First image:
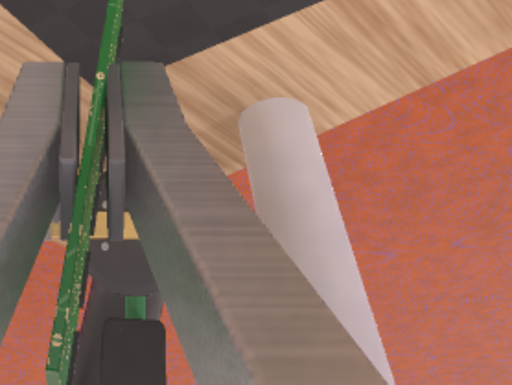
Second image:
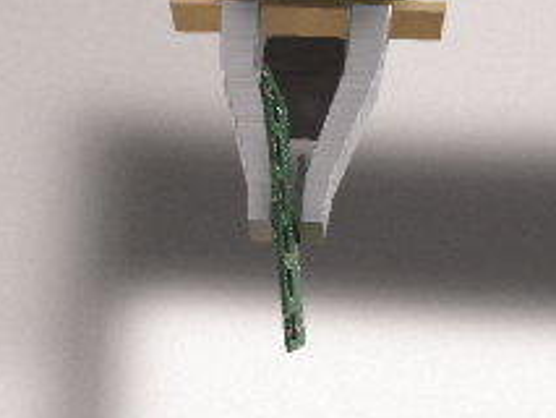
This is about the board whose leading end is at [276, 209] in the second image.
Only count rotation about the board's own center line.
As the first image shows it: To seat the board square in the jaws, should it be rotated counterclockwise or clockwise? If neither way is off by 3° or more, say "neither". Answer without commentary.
Counterclockwise
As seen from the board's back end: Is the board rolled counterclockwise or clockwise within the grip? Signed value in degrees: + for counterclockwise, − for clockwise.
-8
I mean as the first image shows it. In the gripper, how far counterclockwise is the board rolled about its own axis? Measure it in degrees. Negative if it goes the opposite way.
-8
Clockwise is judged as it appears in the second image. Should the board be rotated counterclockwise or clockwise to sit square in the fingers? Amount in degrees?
Clockwise, 8°
